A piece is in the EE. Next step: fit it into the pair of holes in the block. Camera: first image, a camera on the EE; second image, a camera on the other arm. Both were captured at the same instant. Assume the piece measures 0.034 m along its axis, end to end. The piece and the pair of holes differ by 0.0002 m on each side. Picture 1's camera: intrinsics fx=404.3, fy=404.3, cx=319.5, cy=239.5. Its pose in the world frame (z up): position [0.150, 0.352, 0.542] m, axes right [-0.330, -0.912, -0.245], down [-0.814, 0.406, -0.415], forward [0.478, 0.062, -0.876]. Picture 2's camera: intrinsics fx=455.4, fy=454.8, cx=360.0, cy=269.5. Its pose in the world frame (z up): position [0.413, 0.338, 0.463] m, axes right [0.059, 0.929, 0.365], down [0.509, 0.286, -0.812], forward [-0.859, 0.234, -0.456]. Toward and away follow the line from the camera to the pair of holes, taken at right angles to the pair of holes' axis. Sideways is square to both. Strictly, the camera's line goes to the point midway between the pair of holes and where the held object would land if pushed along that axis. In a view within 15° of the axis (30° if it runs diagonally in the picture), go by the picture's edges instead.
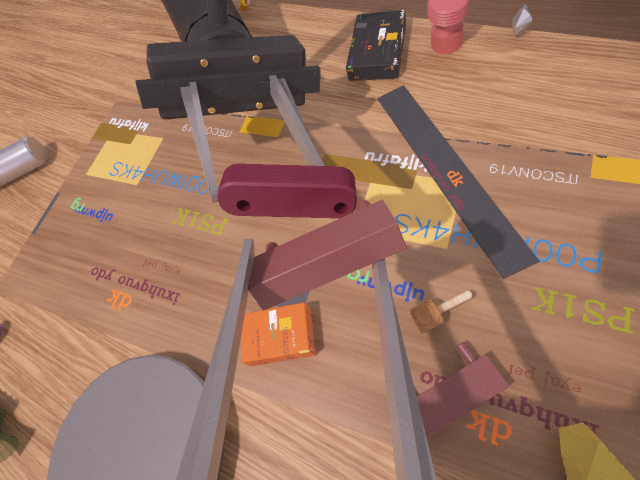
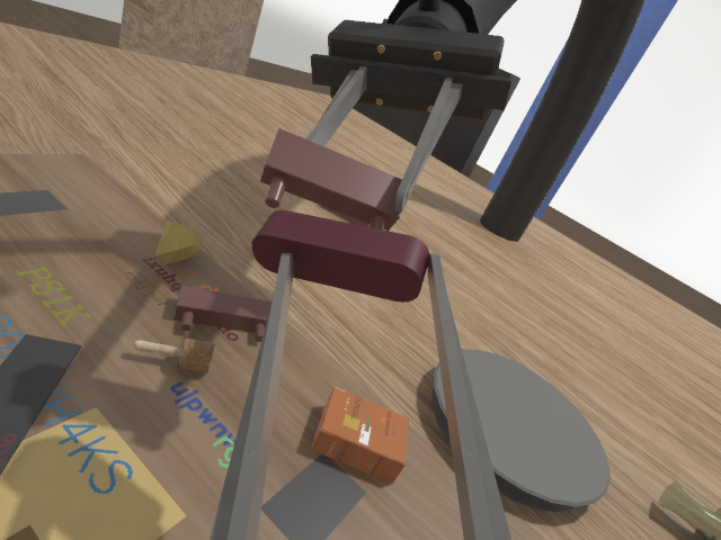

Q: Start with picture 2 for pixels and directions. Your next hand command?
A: Tilt the piece's rear end 11° to the right and 10° further from the camera, pivoting on its leading end. Turn it 25° clockwise, as seen from its rear end. Shift the piece 10.0 mm to the right and 6.2 mm nearer to the camera. Then guide it straight in.
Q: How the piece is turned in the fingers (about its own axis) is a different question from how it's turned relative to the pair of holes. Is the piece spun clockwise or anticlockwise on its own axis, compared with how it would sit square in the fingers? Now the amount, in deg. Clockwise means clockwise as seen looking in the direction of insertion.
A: anticlockwise, 26°
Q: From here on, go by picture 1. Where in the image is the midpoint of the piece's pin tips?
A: [317, 226]
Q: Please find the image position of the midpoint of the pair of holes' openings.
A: [292, 207]
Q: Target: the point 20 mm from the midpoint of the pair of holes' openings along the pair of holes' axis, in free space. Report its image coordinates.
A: [289, 236]
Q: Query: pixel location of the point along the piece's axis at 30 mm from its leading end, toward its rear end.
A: [326, 263]
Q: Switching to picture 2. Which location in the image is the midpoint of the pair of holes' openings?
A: [341, 244]
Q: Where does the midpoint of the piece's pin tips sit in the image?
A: [324, 223]
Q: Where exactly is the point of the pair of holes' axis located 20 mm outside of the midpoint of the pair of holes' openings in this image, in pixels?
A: [357, 213]
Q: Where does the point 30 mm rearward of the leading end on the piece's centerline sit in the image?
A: [338, 170]
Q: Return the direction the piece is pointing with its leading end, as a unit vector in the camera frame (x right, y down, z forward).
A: [-0.18, 0.85, -0.50]
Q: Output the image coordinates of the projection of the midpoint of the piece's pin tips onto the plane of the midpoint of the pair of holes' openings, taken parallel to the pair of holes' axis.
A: [314, 241]
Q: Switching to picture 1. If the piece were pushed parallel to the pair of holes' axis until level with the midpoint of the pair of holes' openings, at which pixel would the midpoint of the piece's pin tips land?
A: [317, 210]
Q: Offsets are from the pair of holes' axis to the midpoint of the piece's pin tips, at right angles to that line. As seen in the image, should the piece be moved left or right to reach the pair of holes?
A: Left
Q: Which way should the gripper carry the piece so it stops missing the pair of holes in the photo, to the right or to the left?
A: It should carry it to the left.
